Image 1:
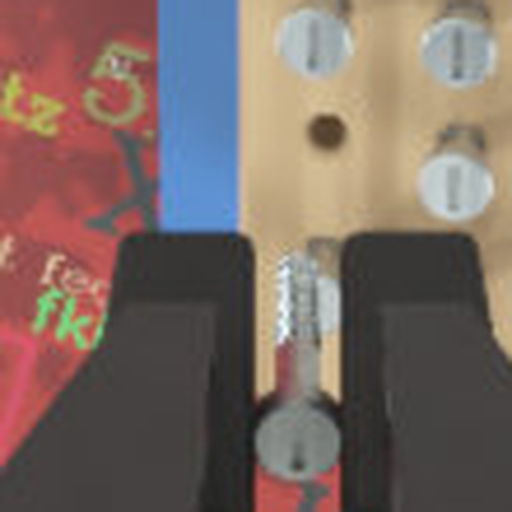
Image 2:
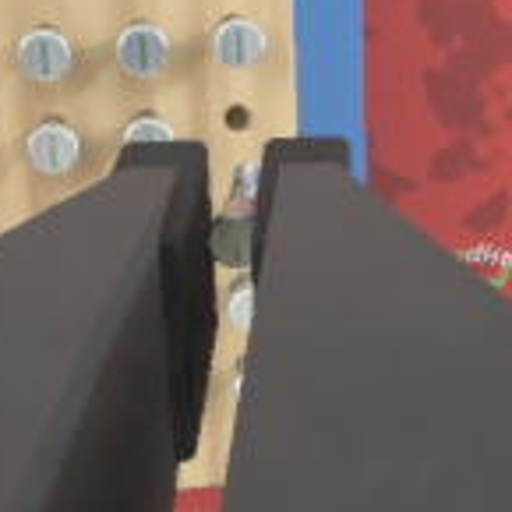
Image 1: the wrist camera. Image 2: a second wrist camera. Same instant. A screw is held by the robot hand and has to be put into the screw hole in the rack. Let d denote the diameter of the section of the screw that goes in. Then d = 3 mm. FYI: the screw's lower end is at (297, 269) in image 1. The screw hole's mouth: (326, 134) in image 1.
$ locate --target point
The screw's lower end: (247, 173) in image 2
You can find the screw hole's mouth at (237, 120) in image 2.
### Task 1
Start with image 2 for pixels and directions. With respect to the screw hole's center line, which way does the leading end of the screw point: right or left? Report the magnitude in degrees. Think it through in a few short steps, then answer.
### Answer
Leading end at (247, 173)
20 mm back along its center line: (237, 238)
If it were straight, that would be at (269, 236)
The difference has a component of 30.9 px left
At about 10.44 px/mm, that's 30.9 / 10.44 = 3.0 mm
Its back end leans asin(3.0 / 20) = 9° that way, so its leading end points right
=> 9° right
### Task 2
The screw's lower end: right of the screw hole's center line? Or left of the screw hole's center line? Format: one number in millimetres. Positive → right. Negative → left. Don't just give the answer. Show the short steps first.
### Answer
Leading end at (247, 173), screw hole at (237, 120)
Gap along the axis ≈ 21.6 mm
Pushed straight in, it lands at (229, 119)
Its miss has a component of 7.9 px left
Scale that way ≈ 8.28 px/mm
Offset = 7.9 / 8.28 = 1.0 mm
=> -1.0
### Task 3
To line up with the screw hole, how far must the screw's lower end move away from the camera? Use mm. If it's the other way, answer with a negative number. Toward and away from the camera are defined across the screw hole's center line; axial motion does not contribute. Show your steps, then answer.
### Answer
Image 2: leading end at (247, 173), screw hole at (237, 120)
Image 1: leading end at (297, 269), screw hole at (326, 134)
Let g be the gap along the axis, d the offset away from image 2's camera, and s the offset to the right in image 2
s ≈ -1.0 mm
In image 2 it looks 5.8 mm out along the axis: 0.29 g + 0.96 d + 0.01 s = 5.8
In image 1 it looks 9.5 mm out along the axis: 0.45 g - 0.76 d + 0.47 s = 9.5
Solving: g = 21.4 mm, d = -0.4 mm
=> 0.4
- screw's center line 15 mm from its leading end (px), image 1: (297, 388)
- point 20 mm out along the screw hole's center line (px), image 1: (287, 256)
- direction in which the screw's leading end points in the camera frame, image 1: [0.00, -0.24, 0.97]
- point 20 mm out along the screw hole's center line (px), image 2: (255, 169)
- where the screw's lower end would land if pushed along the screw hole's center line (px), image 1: (338, 136)
